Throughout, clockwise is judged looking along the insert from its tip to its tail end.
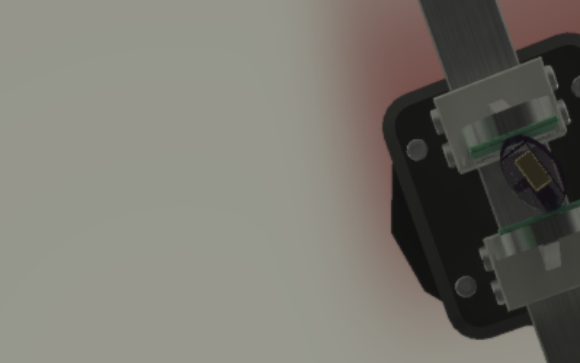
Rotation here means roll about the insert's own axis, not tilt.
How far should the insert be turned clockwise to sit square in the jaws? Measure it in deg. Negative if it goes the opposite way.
+16.5
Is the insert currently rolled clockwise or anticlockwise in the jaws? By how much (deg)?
Anticlockwise, 16.5°
